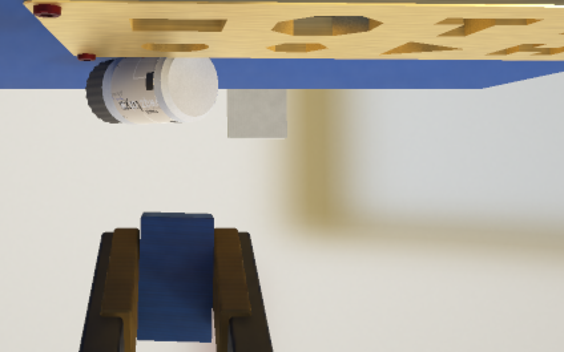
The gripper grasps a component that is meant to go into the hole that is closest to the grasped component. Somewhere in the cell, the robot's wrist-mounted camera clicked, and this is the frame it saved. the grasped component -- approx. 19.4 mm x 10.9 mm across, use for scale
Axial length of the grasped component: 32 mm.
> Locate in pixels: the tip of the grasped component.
(177, 214)
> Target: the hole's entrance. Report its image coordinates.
(177, 25)
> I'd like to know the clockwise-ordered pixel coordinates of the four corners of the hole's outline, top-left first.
(128, 18), (227, 19), (221, 31), (132, 30)
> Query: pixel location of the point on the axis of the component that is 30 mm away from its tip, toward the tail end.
(174, 328)
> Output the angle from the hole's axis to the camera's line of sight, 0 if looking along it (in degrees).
79°
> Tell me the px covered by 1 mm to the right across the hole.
3.7
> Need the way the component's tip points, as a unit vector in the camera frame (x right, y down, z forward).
[0.03, -1.00, 0.09]
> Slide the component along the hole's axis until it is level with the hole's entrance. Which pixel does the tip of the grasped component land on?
(178, 27)
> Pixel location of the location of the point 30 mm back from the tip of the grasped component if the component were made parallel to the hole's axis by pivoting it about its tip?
(176, 328)
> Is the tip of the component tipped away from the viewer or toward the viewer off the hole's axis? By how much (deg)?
0°
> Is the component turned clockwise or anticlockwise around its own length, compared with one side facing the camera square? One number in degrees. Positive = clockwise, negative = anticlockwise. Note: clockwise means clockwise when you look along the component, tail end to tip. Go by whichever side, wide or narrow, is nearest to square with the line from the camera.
0
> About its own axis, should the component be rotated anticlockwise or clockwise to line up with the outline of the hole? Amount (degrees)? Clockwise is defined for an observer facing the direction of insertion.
clockwise, 1°
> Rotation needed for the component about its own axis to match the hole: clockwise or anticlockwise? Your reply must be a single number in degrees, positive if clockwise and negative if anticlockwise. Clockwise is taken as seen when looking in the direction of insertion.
1
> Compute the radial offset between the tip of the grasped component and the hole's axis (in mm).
3.3 mm
